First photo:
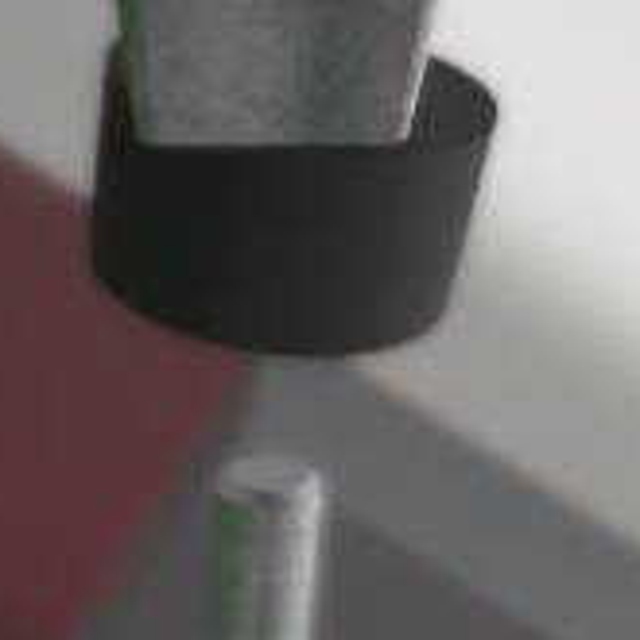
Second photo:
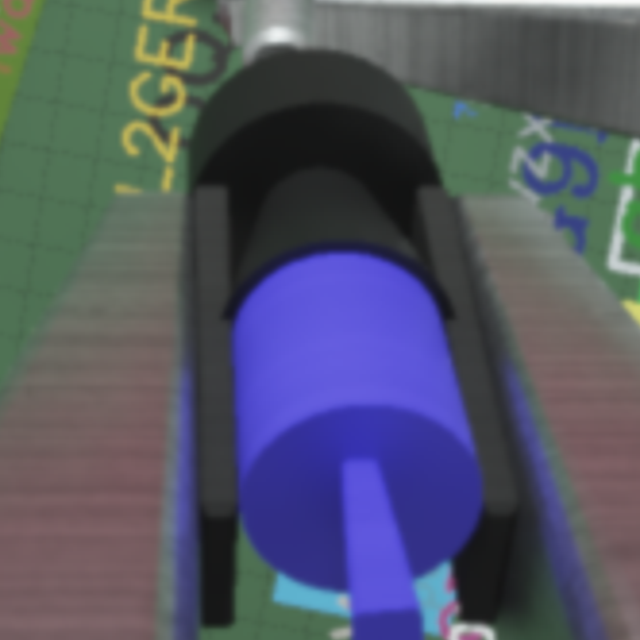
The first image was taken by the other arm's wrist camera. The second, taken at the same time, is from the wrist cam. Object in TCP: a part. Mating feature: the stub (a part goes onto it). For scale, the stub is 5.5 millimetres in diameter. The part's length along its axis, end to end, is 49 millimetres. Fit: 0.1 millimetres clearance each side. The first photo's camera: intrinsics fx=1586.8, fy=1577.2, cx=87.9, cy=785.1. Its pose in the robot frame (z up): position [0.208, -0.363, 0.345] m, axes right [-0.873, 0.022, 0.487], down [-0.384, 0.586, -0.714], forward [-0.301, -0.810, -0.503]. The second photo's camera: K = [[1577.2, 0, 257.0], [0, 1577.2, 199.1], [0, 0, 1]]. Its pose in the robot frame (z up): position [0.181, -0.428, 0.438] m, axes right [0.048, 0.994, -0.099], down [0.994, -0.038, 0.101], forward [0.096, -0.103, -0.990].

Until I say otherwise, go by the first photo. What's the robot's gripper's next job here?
Swing the part's rear end 6° left and 4° away from the camera, pivoting on its leading end. Move the part 0.8 mm right and 2.2 mm away from the camera. Then guide it straight on.
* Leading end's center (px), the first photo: (266, 275)
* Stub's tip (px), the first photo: (269, 471)
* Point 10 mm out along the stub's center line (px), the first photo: (284, 279)
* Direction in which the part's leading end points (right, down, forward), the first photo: [-0.10, 0.74, 0.67]
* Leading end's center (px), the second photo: (308, 157)
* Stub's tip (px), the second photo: (278, 65)
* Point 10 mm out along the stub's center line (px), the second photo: (277, 138)
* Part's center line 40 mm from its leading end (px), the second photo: (368, 550)
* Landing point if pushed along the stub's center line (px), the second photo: (307, 76)
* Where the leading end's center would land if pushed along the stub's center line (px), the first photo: (251, 491)

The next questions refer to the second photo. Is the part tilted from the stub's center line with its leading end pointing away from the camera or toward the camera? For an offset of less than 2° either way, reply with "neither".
Away

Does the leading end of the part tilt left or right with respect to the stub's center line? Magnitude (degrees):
Left, 4°

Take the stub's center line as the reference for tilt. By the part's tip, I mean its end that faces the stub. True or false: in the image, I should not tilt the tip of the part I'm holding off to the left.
True
